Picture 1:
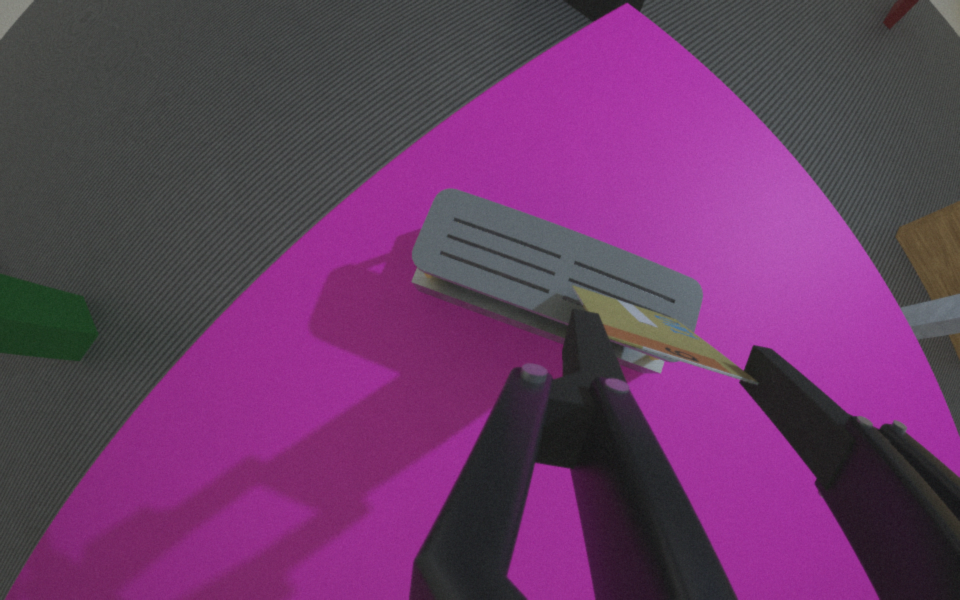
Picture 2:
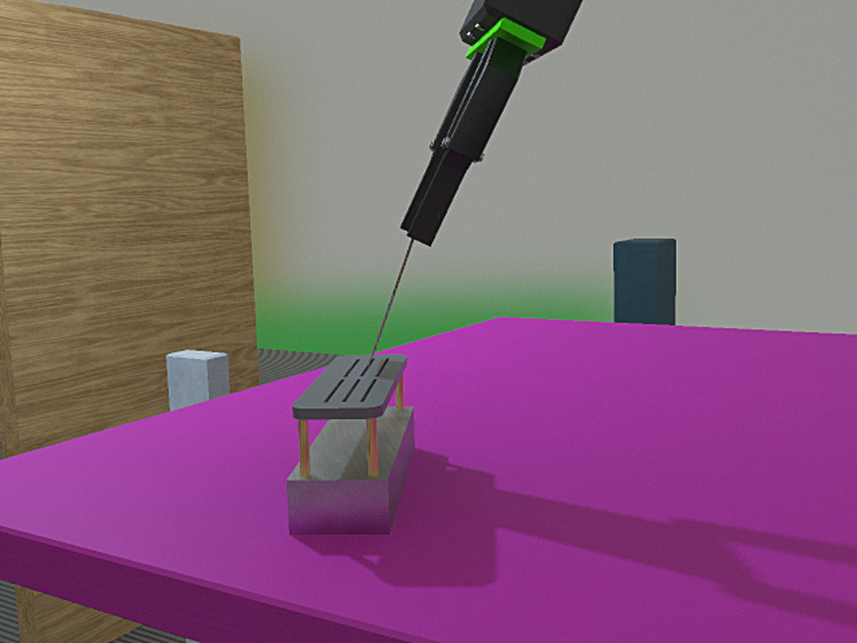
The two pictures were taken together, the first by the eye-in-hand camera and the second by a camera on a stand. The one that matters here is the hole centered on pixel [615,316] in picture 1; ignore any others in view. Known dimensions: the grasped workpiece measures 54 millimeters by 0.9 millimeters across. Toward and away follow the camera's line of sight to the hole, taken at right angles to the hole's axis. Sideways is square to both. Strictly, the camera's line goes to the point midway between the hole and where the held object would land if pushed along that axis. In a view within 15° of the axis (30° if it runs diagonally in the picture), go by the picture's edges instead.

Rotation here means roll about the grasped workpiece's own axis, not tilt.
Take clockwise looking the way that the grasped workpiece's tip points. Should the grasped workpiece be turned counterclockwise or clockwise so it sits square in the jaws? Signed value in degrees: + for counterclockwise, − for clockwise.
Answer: 6
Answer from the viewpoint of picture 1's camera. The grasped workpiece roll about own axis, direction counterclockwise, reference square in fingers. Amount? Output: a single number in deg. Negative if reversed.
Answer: -6
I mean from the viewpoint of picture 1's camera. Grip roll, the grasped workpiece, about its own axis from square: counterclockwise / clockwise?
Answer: clockwise
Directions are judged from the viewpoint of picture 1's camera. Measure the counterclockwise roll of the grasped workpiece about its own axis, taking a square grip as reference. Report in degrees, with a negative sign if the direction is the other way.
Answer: -6
